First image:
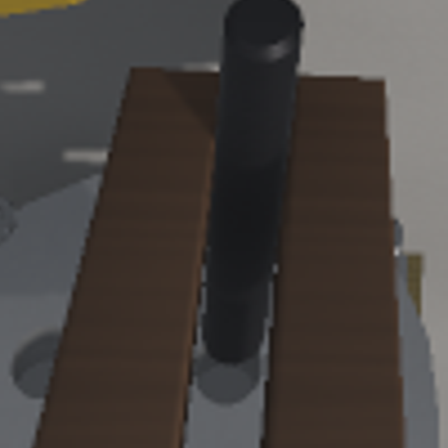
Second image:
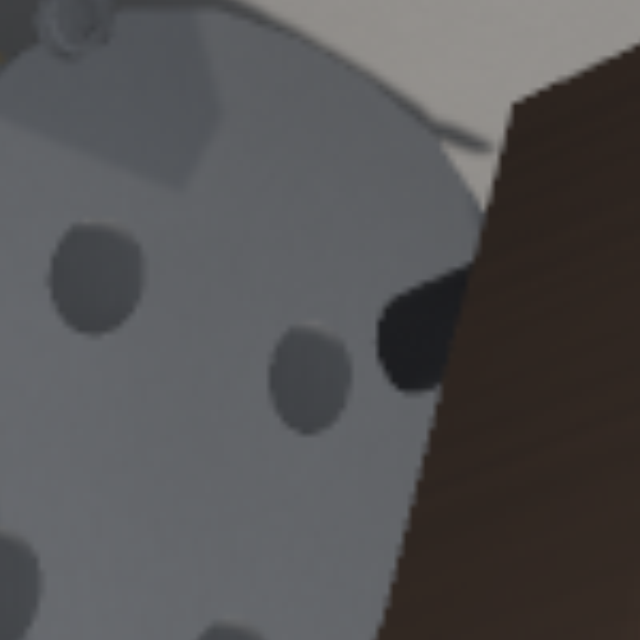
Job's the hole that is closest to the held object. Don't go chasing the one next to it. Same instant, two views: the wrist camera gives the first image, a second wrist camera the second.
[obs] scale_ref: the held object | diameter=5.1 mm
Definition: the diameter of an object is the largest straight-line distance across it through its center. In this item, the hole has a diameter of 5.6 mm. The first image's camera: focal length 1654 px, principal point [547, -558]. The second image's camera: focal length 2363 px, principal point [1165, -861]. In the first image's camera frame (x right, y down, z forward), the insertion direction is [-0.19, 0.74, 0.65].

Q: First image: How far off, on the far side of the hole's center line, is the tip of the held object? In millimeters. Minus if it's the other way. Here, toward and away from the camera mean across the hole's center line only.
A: 0

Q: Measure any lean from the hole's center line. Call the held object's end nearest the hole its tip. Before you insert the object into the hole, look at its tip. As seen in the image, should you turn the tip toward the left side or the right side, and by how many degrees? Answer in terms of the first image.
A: The left side, 2 degrees

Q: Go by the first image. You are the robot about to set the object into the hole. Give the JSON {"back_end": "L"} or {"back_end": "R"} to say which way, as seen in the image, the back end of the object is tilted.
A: {"back_end": "L"}

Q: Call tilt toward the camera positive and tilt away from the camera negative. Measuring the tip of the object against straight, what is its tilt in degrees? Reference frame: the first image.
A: +4°

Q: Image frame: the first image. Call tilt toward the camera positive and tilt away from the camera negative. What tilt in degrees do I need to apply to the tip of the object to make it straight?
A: -4°

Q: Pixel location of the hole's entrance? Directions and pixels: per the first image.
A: [228, 367]

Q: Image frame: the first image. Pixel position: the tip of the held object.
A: [233, 334]

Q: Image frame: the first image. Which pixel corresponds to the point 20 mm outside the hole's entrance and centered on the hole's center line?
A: [244, 268]

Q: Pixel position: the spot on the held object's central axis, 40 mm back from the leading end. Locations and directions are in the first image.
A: [260, 58]

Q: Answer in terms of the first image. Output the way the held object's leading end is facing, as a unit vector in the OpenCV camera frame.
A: [-0.16, 0.78, 0.61]

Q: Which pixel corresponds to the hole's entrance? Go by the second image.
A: [310, 376]

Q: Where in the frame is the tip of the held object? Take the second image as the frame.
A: [404, 346]

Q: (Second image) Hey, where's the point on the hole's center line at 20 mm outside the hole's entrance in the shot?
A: [584, 288]

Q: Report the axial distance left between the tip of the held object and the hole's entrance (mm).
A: 7 mm

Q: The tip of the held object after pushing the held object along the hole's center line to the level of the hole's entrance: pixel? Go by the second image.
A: [310, 376]

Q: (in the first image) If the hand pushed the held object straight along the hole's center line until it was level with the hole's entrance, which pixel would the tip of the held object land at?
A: [228, 367]
